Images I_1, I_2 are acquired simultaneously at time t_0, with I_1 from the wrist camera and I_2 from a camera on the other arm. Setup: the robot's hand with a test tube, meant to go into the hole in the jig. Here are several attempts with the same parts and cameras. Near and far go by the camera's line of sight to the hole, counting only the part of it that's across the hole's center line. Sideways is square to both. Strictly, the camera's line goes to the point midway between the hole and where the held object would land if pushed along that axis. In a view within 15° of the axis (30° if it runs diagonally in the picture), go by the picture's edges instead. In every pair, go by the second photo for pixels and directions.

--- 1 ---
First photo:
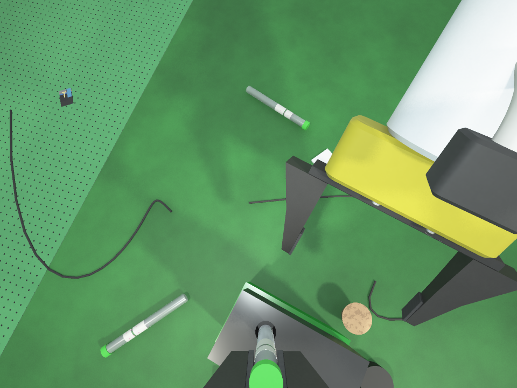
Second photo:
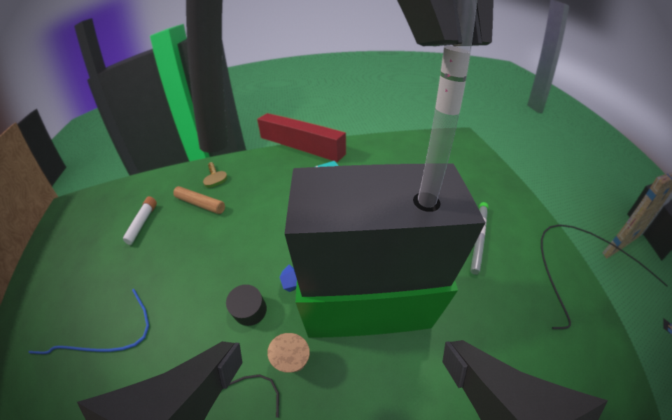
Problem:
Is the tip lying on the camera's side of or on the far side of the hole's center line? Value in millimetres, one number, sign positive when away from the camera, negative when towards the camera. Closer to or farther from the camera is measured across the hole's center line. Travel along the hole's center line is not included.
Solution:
0.0

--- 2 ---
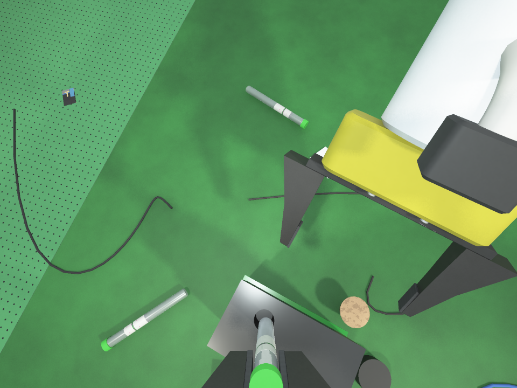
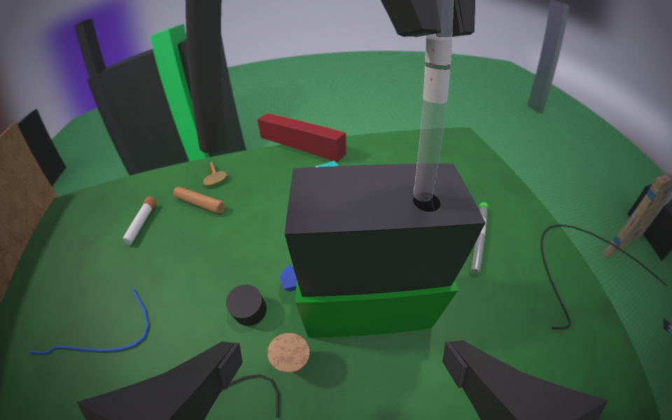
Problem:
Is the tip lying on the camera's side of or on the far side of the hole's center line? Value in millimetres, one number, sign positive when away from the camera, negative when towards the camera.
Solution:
0.5
